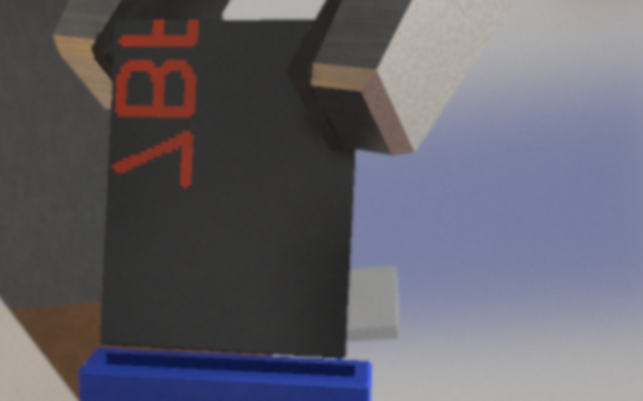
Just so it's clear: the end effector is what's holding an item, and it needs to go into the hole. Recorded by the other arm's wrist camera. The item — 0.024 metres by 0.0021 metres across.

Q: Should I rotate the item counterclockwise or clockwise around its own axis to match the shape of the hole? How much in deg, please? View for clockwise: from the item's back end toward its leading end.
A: counterclockwise, 0.7 degrees

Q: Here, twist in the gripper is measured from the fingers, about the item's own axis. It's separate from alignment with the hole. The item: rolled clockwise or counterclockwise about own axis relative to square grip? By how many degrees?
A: counterclockwise, 26.5 degrees

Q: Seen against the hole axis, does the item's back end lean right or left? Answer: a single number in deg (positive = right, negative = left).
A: 3.6

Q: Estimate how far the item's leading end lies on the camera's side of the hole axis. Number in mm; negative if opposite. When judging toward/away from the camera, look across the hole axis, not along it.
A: 0

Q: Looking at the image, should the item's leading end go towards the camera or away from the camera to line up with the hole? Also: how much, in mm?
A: 0 mm

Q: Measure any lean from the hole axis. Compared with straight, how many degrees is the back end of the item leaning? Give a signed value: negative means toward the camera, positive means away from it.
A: +18.1°

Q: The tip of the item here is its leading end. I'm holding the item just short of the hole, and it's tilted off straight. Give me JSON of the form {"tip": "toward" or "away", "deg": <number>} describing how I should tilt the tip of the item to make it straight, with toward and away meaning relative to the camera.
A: {"tip": "away", "deg": 18.1}
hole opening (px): (225, 364)
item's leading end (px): (221, 351)
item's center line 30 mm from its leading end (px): (236, 42)
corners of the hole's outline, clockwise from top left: (105, 352), (355, 364), (354, 377), (96, 364)
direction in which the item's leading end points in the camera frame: [-0.05, 1.00, 0.00]
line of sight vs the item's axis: 86.6 degrees
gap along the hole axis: 1 mm
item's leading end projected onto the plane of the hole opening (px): (222, 364)
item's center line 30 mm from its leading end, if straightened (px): (217, 30)
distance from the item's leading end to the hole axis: 0 mm
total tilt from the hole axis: 18.4 degrees
